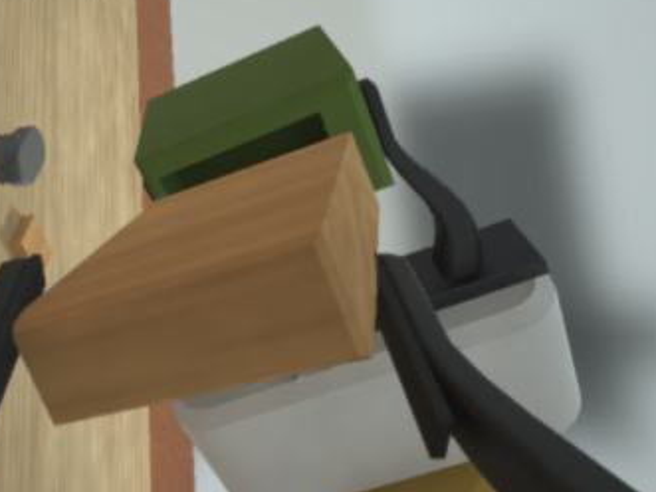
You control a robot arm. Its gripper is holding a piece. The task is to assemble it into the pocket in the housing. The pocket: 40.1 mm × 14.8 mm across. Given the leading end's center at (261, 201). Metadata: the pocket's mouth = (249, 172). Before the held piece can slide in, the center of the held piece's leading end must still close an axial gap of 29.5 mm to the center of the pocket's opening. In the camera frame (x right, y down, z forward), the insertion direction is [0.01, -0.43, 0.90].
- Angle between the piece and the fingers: 20°
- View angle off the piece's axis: 21°
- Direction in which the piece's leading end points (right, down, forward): [0.30, -0.23, 0.93]
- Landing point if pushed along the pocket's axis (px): (250, 138)
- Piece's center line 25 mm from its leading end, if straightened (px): (276, 284)
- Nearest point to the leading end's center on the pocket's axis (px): (260, 241)

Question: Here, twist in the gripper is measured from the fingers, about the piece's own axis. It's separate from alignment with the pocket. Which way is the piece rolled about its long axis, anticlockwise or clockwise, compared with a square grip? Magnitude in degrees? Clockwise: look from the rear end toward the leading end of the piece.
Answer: 23° anticlockwise

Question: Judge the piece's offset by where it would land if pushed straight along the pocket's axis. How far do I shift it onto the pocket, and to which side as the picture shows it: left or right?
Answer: 1.5 mm to the left

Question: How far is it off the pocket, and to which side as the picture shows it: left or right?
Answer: 1.5 mm to the right

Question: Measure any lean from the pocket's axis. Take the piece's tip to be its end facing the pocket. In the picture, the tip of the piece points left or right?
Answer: right

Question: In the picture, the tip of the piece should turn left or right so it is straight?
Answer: left

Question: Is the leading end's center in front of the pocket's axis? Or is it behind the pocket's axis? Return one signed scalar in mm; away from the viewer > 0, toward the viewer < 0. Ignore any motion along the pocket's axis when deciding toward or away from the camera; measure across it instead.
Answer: -8.4

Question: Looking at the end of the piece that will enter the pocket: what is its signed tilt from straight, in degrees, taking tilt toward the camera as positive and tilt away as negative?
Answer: -14°
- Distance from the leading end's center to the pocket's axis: 8.6 mm
